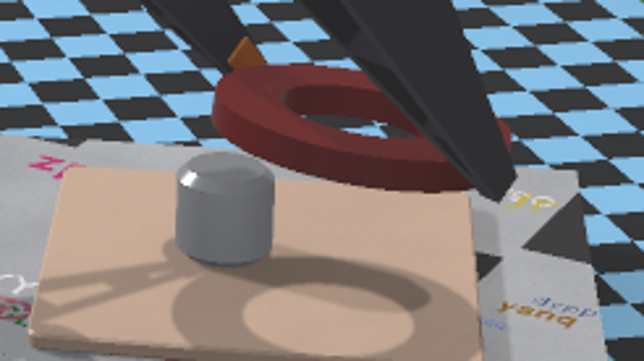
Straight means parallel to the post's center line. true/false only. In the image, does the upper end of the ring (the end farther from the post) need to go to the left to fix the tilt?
true

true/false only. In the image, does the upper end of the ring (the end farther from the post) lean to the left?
false

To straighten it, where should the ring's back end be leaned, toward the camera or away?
It should be leaned toward the camera.

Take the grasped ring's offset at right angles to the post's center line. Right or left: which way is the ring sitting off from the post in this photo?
right

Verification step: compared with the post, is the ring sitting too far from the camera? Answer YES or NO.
NO
